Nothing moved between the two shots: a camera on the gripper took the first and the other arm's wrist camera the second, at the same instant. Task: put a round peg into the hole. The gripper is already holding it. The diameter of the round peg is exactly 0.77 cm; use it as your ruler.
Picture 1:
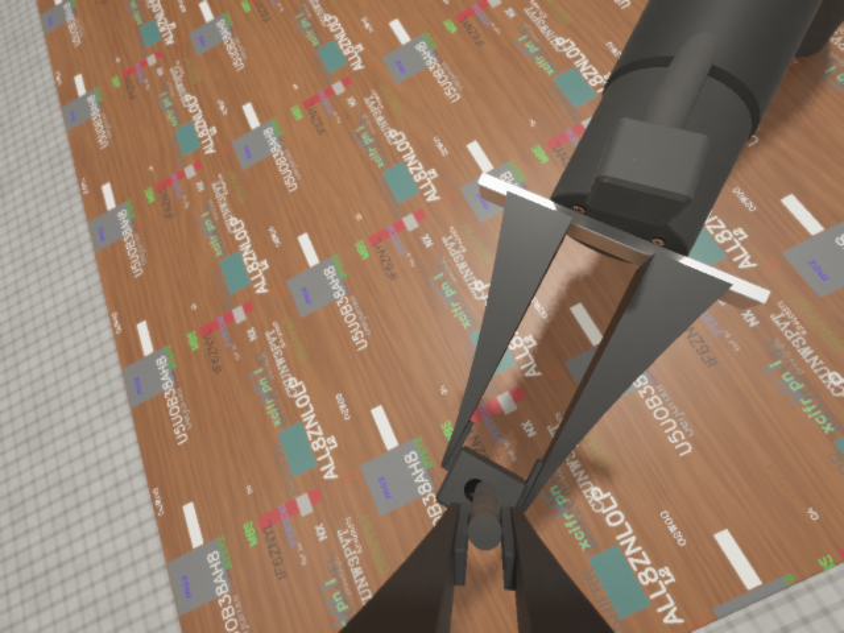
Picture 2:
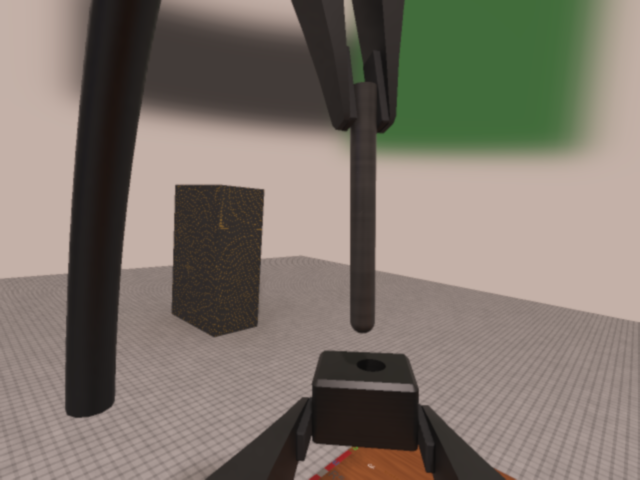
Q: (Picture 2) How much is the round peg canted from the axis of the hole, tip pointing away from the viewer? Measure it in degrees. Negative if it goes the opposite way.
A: 0

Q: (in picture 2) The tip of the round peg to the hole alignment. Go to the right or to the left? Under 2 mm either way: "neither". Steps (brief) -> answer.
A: Tip at (362, 332), hole at (371, 365)
Gap along the axis ≈ 11.5 mm
Pushed straight in, it lands at (362, 368)
Its miss has a component of 8.8 px to the left
Scale that way ≈ 3.22 px/mm
Offset = 8.8 / 3.22 = 2.7 mm
Final answer: Right

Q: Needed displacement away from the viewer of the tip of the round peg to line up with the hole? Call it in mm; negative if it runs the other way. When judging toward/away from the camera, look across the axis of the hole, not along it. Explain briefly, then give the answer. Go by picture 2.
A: Tip at (362, 332), hole at (371, 365)
Gap along the axis ≈ 11.5 mm
Pushed straight in, it lands at (362, 368)
Its miss has a component of 4.2 px toward the viewer
Scale that way ≈ 1.39 px/mm
Offset = 4.2 / 1.39 = 3.0 mm
Final answer: 3.0
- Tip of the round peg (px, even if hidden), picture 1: (485, 490)
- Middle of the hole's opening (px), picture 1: (475, 490)
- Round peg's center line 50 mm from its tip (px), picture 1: (484, 513)
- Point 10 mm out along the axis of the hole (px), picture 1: (475, 493)
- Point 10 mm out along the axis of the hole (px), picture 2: (371, 334)
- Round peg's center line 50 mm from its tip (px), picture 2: (363, 168)
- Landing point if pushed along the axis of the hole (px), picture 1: (485, 487)

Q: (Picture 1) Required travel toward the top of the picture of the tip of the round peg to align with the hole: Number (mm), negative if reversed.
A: -1.3
